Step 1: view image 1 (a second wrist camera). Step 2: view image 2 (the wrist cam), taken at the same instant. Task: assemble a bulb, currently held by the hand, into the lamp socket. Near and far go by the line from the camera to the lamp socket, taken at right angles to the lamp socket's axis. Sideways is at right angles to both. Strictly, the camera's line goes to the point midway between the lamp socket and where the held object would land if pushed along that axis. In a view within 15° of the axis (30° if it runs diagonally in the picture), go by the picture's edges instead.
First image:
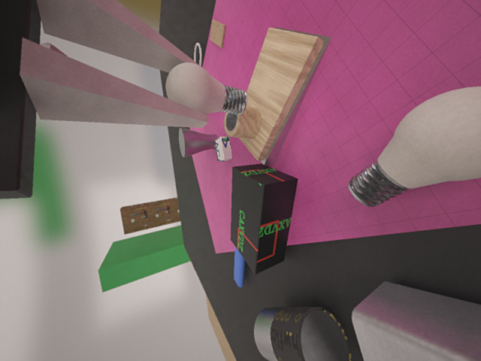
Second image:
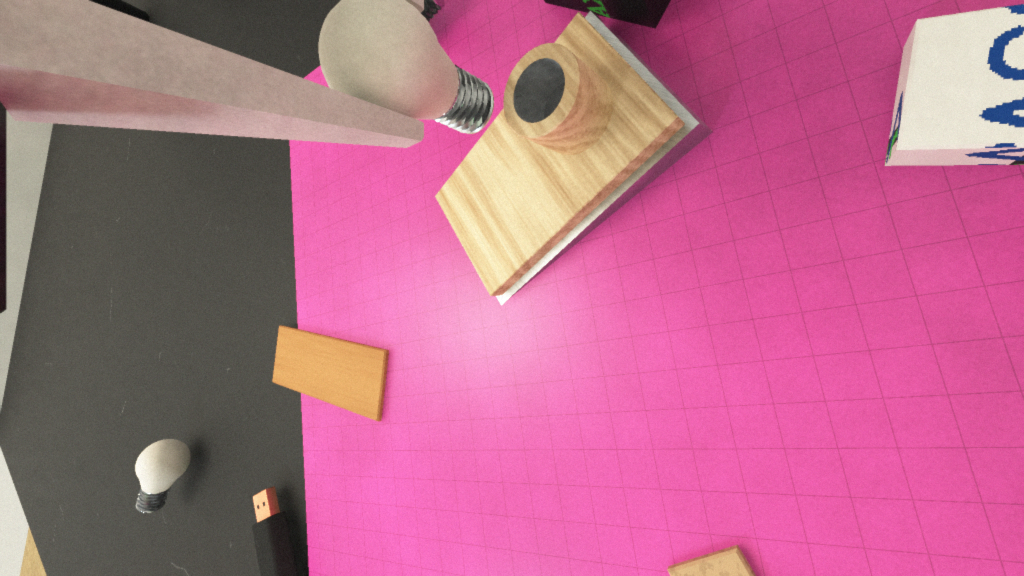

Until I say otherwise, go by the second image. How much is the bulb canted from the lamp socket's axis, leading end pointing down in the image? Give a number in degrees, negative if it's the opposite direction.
1

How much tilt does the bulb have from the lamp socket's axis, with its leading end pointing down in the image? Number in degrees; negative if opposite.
1

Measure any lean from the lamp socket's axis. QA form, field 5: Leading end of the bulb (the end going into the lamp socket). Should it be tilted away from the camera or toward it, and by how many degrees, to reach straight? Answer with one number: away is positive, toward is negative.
-2°

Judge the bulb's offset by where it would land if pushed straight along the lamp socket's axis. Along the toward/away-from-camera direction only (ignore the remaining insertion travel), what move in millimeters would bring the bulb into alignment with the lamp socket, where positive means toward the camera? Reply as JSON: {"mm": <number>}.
{"mm": 14.6}
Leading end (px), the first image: x=241, y=103
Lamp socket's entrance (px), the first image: x=231, y=120
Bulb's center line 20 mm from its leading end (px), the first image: x=209, y=95
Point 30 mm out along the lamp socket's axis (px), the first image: x=187, y=111
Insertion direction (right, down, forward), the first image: [0.84, -0.04, 0.55]
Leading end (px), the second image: x=474, y=108
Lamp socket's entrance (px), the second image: x=537, y=90
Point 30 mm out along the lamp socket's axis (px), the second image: x=446, y=33
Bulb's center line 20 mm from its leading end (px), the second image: x=417, y=79
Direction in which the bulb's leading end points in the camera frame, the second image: [0.58, 0.00, 0.82]
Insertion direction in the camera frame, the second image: [0.62, 0.00, 0.79]
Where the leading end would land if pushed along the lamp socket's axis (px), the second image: x=482, y=112
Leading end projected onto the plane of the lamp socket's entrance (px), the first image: x=245, y=104
